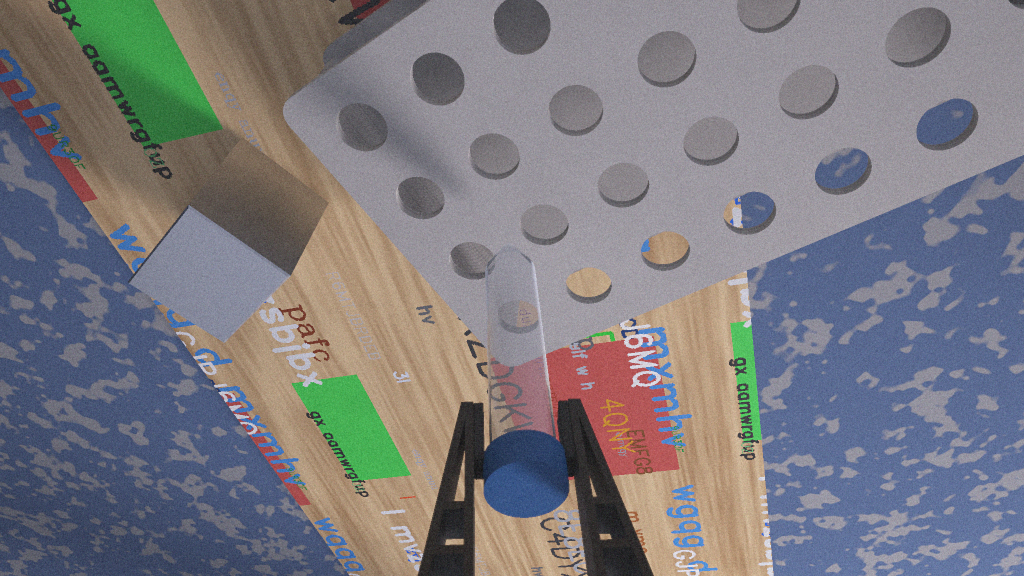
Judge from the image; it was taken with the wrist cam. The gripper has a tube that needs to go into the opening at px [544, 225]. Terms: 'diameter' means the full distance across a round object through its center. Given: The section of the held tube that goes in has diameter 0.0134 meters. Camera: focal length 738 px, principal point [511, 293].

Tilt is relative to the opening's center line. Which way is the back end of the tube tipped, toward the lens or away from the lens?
Toward the lens

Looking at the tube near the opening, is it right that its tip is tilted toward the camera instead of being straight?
No

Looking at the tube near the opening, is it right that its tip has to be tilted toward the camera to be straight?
Yes

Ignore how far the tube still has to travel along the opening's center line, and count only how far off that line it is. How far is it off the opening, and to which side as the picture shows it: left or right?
9.2 mm to the left

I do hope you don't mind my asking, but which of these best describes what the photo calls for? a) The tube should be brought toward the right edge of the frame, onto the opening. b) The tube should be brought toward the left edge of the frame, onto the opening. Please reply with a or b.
a

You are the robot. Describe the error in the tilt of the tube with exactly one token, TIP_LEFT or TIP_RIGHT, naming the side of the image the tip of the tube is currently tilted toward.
TIP_LEFT

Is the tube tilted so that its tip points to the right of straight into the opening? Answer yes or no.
no

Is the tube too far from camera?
Yes

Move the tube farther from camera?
No
